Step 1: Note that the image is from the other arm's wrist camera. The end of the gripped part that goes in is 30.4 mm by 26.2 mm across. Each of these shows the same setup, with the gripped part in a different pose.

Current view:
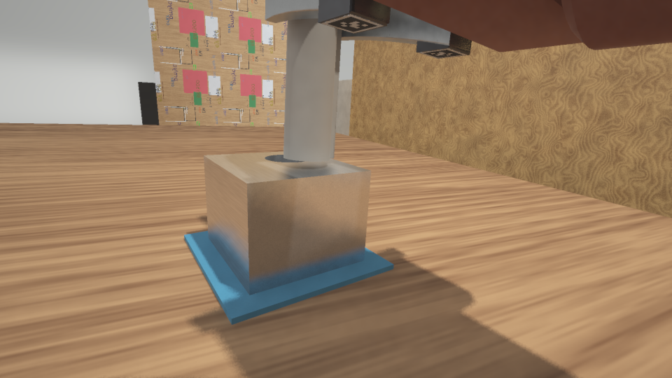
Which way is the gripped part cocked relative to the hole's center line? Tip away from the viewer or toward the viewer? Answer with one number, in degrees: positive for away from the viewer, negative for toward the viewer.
-3.2

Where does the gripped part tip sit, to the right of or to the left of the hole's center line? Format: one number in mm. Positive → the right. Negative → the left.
11.4

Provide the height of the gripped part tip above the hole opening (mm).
3.6 mm

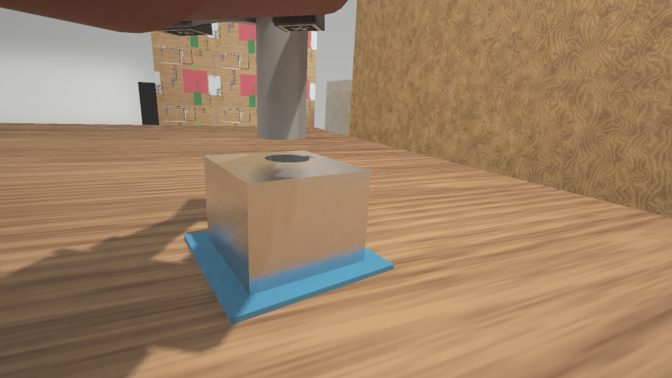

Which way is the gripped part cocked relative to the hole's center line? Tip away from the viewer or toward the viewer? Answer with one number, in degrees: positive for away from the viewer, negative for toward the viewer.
0.0

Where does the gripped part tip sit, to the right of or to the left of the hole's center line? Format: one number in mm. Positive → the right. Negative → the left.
-5.8

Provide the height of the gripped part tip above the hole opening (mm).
11.5 mm

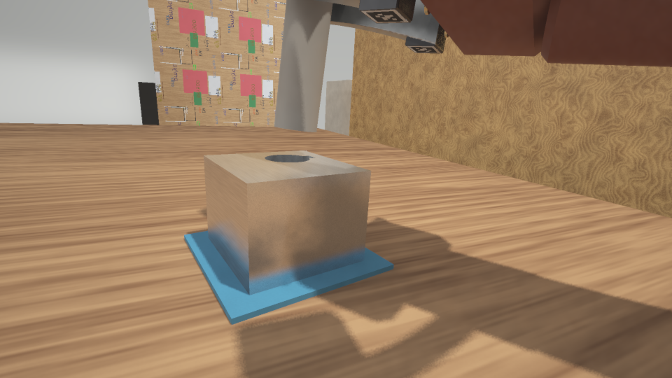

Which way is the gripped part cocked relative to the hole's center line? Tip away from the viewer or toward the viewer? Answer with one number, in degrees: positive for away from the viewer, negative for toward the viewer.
-2.0

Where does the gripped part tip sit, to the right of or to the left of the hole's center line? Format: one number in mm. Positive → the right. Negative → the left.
4.8

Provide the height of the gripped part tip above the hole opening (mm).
17.9 mm

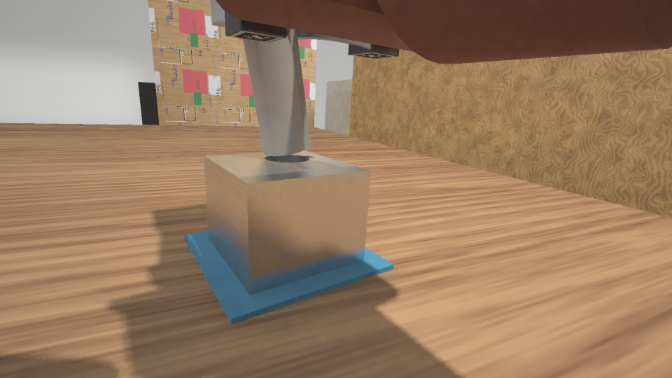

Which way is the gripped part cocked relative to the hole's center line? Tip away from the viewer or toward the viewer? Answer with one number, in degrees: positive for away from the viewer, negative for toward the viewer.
4.1

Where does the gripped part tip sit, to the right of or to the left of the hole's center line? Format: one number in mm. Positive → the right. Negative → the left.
-1.8

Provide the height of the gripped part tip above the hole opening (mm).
4.2 mm

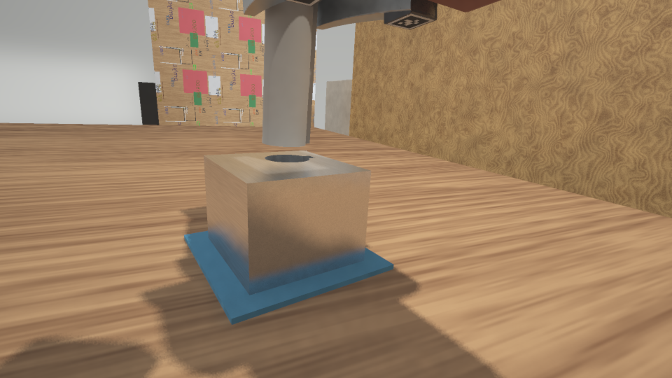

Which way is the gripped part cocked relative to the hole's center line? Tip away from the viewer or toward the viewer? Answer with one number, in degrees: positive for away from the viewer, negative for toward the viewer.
0.7

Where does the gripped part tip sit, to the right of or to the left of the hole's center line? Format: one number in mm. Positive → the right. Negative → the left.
-2.1

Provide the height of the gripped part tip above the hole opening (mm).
9.2 mm

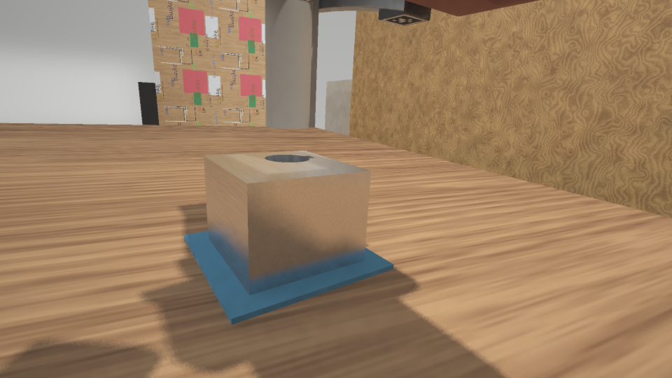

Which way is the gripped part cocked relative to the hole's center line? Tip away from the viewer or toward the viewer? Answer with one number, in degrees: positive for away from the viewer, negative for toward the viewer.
0.0

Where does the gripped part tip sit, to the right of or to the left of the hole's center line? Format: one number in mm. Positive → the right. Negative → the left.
0.0

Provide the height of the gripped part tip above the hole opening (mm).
19.4 mm

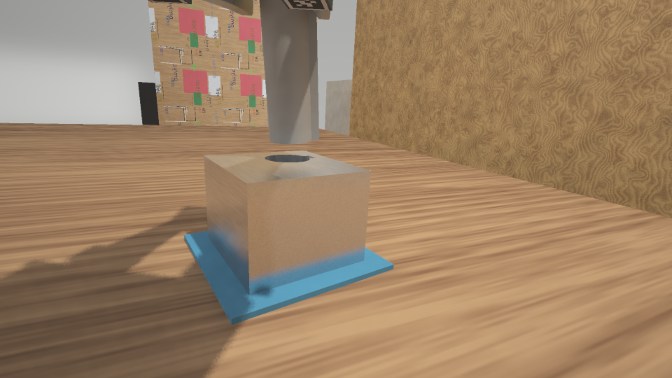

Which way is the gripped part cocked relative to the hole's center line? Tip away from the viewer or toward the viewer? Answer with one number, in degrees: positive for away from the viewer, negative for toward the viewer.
4.5

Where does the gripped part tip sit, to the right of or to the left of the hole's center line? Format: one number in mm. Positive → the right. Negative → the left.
2.1

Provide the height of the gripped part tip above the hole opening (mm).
11.4 mm

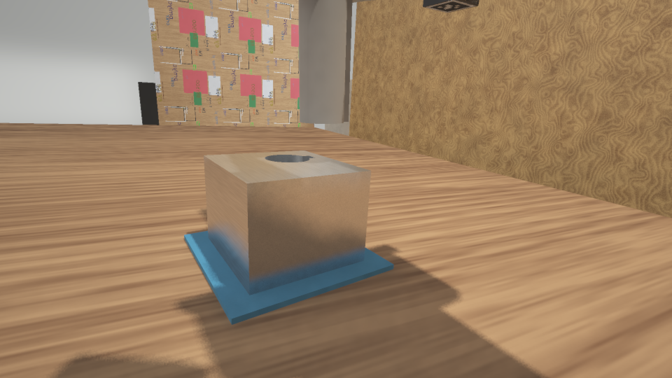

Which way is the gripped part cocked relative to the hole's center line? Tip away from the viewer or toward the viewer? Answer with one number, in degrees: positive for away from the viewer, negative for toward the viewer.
0.9

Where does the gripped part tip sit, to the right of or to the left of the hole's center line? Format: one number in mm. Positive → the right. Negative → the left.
20.3

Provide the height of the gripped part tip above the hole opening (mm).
23.5 mm
